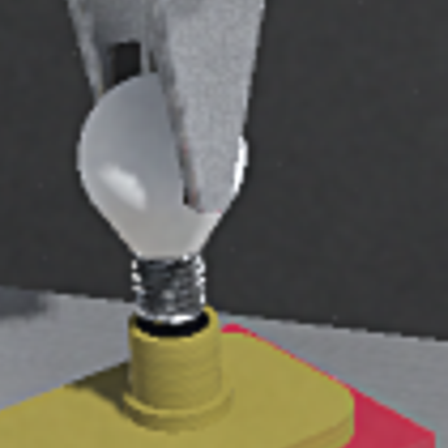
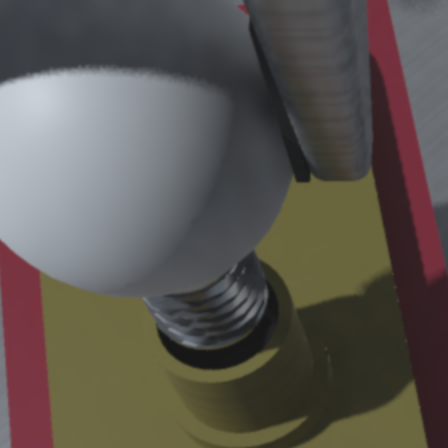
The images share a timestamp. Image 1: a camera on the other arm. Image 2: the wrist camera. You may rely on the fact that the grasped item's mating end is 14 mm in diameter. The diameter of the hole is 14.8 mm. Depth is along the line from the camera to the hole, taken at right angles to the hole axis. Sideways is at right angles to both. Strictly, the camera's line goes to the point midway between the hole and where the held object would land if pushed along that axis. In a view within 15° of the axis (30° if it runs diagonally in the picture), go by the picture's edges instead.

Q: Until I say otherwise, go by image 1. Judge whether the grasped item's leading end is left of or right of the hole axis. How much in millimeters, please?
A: left, 0.3 mm
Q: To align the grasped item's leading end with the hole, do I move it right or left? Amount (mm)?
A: right, 0.3 mm
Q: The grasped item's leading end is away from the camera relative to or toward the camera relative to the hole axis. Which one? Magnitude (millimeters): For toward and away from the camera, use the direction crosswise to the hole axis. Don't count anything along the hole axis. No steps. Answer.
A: toward, 0.1 mm
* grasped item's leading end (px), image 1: (170, 308)
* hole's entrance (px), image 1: (172, 321)
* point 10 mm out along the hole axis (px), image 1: (170, 275)
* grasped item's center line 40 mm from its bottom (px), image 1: (159, 116)
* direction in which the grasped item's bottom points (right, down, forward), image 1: [0.07, 0.91, 0.41]
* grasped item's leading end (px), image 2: (211, 300)
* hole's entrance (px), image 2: (217, 315)
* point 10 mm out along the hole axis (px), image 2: (196, 272)
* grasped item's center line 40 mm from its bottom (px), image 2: (101, 75)
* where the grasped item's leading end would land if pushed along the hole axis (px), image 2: (217, 312)
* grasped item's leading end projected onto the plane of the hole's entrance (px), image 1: (171, 321)
